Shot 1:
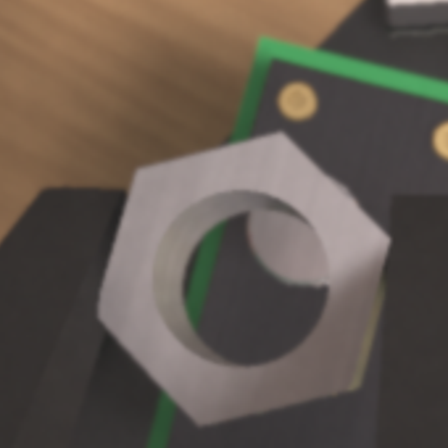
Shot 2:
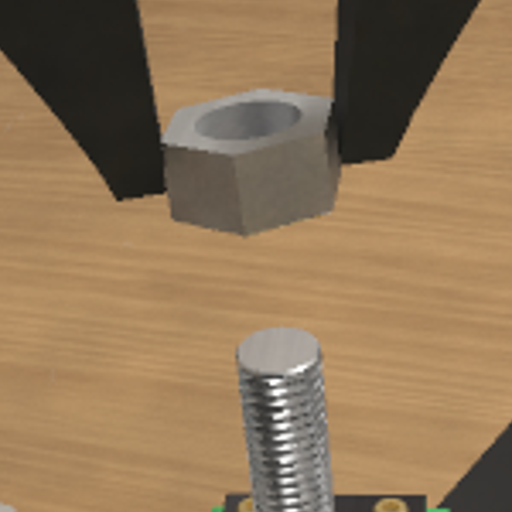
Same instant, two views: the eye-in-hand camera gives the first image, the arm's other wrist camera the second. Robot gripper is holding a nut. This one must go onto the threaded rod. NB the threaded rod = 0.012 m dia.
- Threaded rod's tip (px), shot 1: [303, 228]
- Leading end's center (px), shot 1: [260, 289]
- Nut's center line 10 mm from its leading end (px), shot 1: [240, 278]
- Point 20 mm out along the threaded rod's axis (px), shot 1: [282, 218]
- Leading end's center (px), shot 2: [258, 198]
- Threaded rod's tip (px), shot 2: [278, 349]
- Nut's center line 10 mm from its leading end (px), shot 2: [248, 121]
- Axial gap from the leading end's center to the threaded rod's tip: 26.2 mm
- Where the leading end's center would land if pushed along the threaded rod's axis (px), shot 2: [276, 375]
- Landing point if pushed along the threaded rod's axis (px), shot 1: [293, 287]

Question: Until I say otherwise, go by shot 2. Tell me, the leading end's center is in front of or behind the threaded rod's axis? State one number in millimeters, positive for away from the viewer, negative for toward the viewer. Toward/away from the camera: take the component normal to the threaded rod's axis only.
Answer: -6.1

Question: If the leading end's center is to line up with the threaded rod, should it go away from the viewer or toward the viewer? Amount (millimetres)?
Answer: Away, 6.1 mm

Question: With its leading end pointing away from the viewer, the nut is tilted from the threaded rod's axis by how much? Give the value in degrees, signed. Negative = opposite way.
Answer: -5

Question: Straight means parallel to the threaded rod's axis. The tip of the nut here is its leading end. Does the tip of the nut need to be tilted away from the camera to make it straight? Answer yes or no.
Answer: yes

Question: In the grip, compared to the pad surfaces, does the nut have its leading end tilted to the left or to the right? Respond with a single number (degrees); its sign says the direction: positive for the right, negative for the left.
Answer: 0

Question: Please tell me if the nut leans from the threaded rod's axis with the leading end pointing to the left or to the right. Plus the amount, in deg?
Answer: Right, 2°
